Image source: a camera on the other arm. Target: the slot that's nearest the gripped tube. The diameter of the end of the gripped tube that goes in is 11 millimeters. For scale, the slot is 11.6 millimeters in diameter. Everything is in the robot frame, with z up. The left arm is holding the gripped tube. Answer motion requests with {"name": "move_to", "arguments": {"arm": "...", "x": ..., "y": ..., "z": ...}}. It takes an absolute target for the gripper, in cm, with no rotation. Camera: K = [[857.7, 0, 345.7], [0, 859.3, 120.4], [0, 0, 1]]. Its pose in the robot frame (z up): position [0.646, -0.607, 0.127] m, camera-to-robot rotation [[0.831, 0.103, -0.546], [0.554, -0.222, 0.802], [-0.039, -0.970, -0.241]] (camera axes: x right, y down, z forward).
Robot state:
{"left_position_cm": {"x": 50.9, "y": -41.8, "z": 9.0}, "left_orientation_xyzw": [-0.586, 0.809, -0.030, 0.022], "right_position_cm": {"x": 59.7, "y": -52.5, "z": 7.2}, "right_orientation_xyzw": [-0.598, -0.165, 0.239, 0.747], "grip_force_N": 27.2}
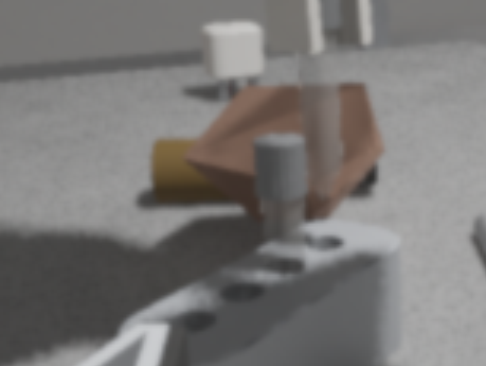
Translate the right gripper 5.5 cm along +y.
{"name": "move_to", "arguments": {"arm": "right", "x": 59.7, "y": -47.0, "z": 7.2}}
